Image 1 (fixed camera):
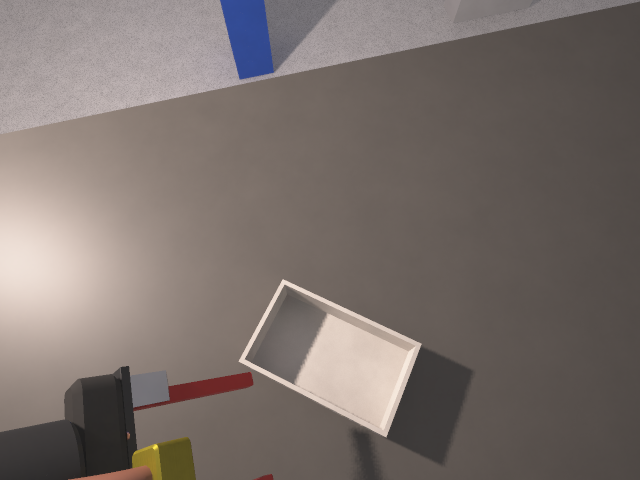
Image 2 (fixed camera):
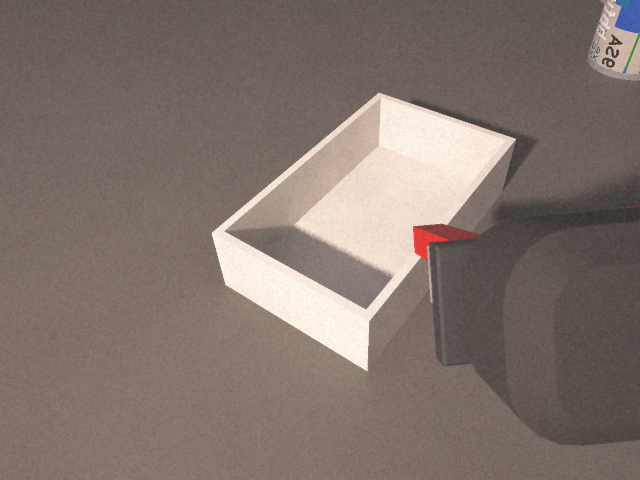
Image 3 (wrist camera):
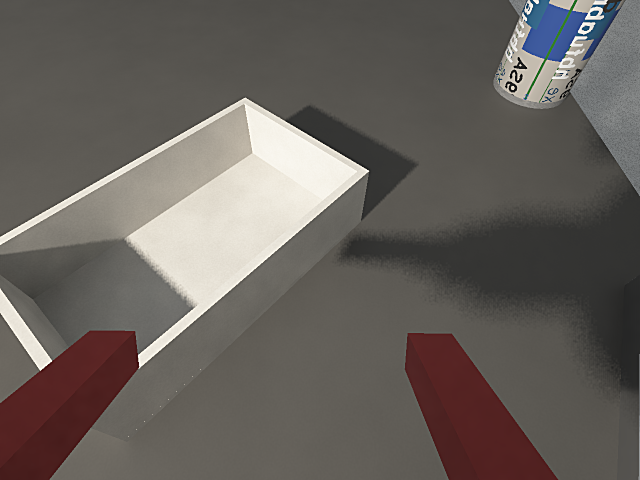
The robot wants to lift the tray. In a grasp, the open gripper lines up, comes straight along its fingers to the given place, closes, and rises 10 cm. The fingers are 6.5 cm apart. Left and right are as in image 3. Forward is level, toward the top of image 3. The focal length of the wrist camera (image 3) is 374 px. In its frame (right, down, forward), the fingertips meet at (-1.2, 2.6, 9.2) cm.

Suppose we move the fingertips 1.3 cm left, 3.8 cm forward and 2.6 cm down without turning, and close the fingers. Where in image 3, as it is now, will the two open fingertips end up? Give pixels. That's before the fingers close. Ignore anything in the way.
(161, 268) and (341, 270)

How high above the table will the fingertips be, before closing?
4.5 cm

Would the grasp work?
No.
